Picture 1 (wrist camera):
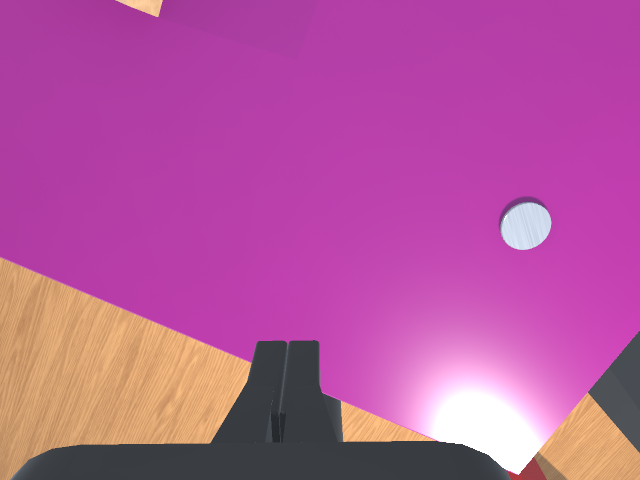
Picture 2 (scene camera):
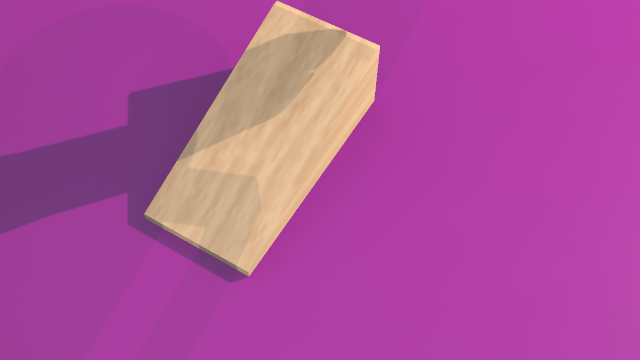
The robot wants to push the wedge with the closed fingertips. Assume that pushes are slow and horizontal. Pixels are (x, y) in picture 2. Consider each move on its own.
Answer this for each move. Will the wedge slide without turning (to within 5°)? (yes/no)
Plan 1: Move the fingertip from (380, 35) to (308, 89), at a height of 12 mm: yes
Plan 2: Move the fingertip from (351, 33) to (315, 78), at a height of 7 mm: yes
